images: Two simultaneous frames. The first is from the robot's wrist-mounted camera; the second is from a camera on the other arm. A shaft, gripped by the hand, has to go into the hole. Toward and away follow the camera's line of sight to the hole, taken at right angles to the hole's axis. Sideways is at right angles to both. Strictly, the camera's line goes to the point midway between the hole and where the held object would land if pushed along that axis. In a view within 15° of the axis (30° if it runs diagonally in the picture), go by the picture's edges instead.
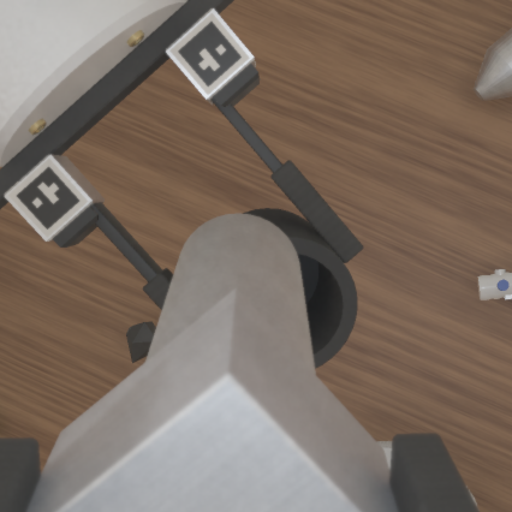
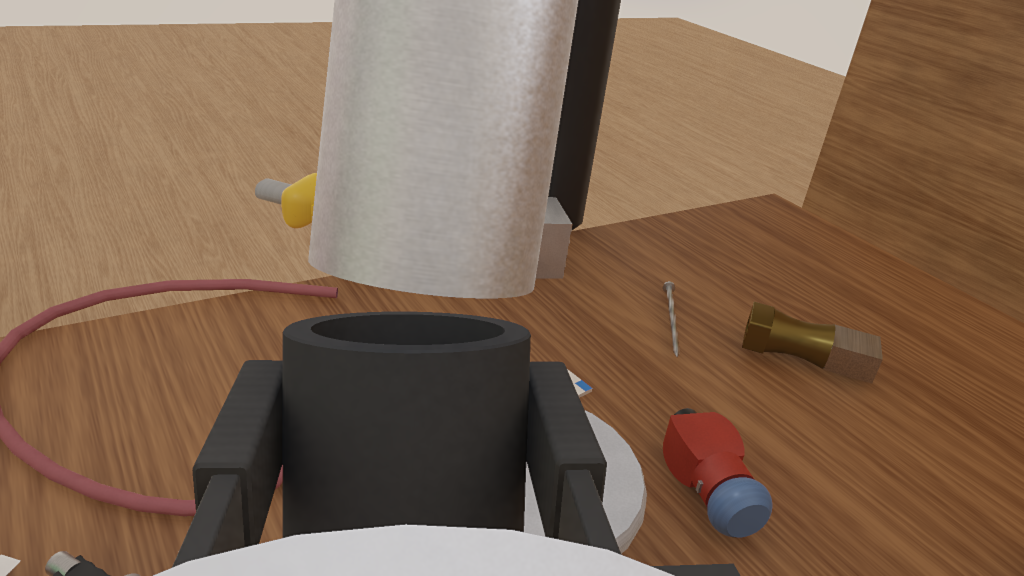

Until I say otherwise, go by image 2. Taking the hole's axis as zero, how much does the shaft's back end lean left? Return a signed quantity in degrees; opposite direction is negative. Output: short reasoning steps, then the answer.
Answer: Tip at [423, 272]
30 mm back along its center line: [451, 51]
If it were straight, that would be at [427, 51]
The difference has a component of 23.4 px right
At about 7.5 px/mm, that's 23.4 / 7.5 = 3.1 mm
Its back end leans asin(3.1 / 30) = 6° that way, so its tip points left
So: -6
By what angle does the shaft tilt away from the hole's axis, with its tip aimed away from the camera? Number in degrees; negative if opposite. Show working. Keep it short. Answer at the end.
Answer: If it were straight, the shaft would be seen about 85° from end-on
It's seen about 80° from end-on
Its back end leans 85 - 80 = 5° closer to the camera, so its tip points farther from the camera
So: 5
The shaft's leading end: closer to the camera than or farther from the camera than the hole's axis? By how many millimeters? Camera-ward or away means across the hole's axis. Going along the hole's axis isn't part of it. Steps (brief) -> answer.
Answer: Image 2: tip at [423, 272], hole at [409, 327]
Image 1: tip at [239, 273], hole at [286, 309]
Let g be the gap along the axis, d the offset away from image 2's camera, and s the offset to the right in image 2
s ≈ 1.9 mm
In image 2 it looks 7.8 mm out along the axis: 0.99 g + 0.16 d = 7.8
In image 1 it looks -13.5 mm out along the axis: 0.35 g + 0.91 d + 0.23 s = -13.5
Solving: g = 11.0 mm, d = -19.6 mm
So: Closer, 19.6 mm
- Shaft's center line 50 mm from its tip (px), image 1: [233, 341]
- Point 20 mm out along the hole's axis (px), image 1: [299, 333]
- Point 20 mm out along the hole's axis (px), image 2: [411, 206]
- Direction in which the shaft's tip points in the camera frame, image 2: [-0.14, 0.97, 0.17]
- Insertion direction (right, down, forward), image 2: [-0.03, 0.99, 0.10]
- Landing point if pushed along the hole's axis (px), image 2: [421, 349]
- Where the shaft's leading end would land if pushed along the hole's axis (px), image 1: [234, 262]
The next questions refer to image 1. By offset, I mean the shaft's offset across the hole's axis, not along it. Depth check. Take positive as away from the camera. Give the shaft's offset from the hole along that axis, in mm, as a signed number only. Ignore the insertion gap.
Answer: -18.2
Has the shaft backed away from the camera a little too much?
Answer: No
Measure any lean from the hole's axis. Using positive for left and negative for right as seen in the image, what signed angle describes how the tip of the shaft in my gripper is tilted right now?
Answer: -7°
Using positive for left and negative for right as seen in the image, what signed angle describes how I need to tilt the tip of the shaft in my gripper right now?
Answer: 7°
